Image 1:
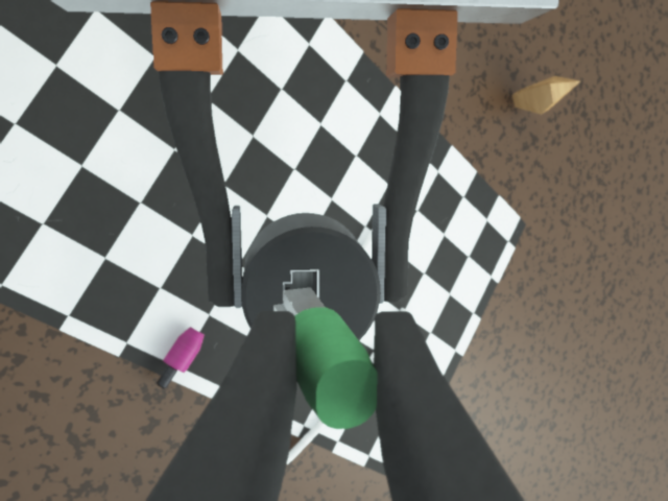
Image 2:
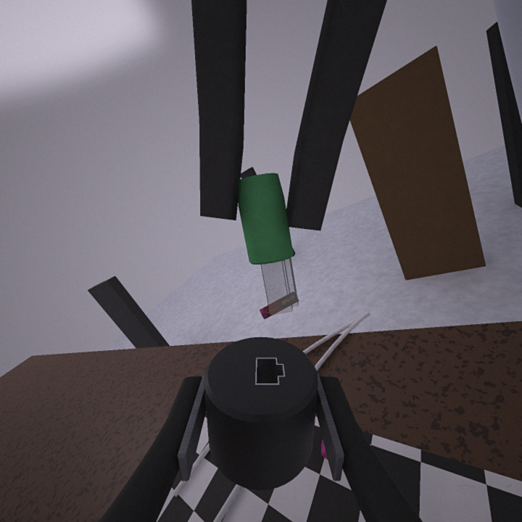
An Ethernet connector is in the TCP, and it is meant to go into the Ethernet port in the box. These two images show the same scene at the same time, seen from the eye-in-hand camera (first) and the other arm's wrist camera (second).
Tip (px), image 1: [297, 311]
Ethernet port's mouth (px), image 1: [304, 292]
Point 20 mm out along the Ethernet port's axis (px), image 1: [310, 315]
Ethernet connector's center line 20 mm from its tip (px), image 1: [320, 350]
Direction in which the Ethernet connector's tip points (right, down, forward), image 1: [-0.30, -0.30, 0.91]
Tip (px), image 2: [279, 306]
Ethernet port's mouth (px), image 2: [266, 370]
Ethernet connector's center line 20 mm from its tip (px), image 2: [268, 241]
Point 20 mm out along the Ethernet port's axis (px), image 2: [267, 318]
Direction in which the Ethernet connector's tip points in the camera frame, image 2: [0.18, 0.97, 0.17]
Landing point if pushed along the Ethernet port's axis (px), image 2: [278, 376]
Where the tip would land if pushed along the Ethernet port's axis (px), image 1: [291, 282]
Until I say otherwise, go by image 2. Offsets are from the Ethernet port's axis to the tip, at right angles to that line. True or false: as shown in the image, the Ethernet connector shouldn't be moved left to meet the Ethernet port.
False
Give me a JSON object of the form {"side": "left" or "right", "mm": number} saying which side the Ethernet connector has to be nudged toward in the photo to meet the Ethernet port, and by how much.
{"side": "left", "mm": 3.9}
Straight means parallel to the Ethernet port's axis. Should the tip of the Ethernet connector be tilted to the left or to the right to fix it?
The tip should be tilted to the left.
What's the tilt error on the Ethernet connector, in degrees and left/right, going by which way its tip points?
10.7° right
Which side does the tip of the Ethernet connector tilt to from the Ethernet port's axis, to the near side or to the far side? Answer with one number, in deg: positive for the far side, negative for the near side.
-4.6
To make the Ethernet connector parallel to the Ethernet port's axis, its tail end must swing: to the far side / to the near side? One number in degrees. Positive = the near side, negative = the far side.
+4.6
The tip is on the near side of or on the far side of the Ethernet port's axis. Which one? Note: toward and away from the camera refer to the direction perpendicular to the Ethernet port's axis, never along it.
Near side
